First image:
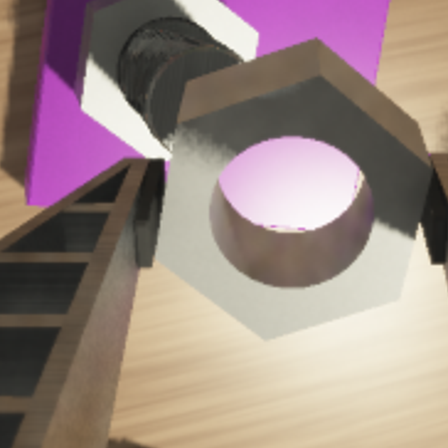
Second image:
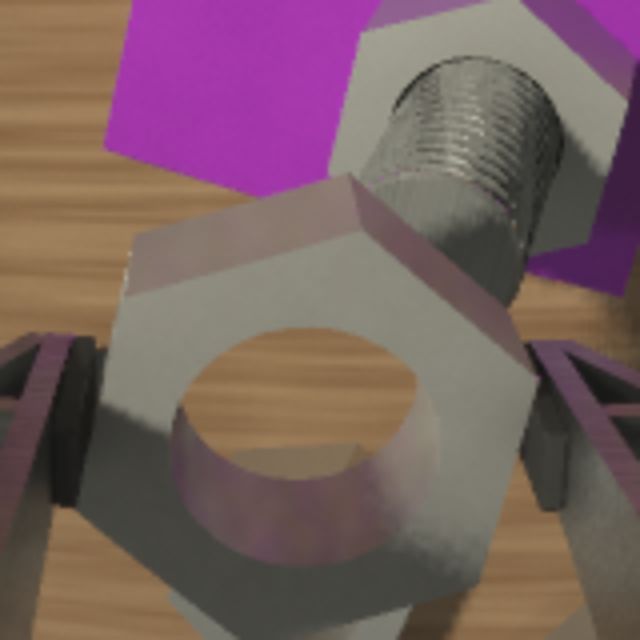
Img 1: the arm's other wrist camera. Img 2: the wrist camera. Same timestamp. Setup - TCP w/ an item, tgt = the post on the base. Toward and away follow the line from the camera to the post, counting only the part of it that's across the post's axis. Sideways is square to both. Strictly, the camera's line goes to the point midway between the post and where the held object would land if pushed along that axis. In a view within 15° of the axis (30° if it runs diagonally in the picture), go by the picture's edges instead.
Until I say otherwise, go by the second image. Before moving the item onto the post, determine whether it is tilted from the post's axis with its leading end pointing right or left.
left

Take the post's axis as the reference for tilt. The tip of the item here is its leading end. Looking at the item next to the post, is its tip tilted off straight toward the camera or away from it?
Its tip is tilted off away from the camera.

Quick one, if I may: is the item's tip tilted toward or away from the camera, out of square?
Away

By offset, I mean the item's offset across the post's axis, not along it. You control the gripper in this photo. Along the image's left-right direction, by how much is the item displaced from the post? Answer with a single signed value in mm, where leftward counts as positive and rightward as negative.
+6.4 mm

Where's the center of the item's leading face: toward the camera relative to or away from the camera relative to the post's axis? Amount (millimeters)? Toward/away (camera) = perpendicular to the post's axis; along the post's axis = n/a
toward, 0.4 mm
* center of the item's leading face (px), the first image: (290, 164)
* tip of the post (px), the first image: (205, 105)
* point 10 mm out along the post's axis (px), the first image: (217, 118)
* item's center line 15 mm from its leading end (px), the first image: (291, 208)
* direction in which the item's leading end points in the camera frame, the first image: [0.00, -0.40, 0.92]
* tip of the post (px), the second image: (426, 260)
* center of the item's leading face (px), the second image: (297, 371)
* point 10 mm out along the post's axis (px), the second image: (408, 302)
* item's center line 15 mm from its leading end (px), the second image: (304, 440)
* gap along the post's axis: 31.0 mm
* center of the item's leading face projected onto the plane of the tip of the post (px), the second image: (369, 231)
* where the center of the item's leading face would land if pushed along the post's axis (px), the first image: (241, 118)
